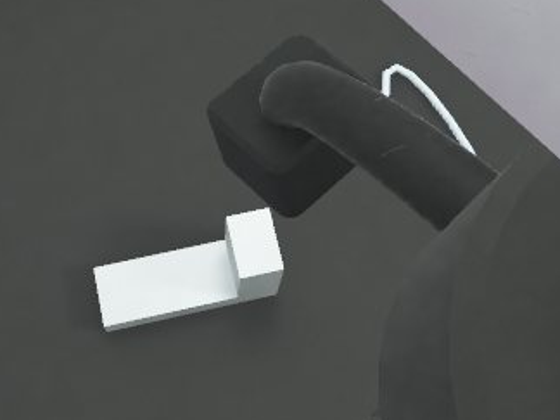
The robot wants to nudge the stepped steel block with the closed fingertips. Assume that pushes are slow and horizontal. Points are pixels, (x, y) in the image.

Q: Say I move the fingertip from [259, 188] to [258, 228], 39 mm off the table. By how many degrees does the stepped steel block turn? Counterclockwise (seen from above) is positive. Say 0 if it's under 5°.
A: -15
